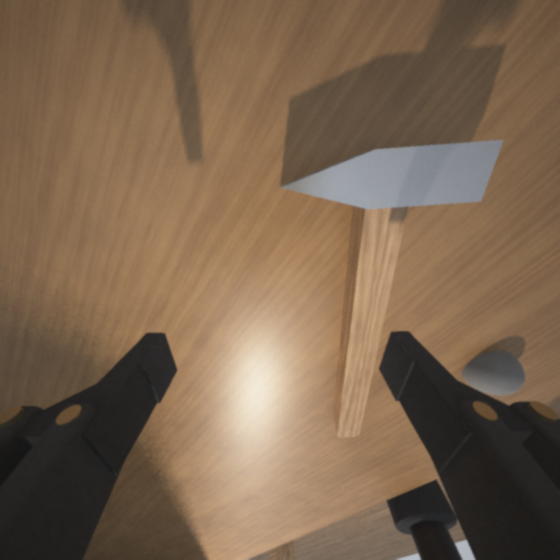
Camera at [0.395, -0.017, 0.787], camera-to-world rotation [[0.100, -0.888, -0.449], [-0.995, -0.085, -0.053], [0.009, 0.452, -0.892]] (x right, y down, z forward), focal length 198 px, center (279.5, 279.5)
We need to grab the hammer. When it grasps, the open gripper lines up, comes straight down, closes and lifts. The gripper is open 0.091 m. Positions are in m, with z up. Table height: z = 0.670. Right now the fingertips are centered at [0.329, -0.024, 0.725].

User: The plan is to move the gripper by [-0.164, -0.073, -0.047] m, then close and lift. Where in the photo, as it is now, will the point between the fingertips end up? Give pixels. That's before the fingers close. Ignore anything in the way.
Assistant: [333, 435]

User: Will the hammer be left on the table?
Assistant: Yes.

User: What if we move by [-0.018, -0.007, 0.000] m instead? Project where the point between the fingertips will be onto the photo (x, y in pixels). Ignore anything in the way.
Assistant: [288, 380]

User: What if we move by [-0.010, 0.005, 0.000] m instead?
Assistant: [265, 366]
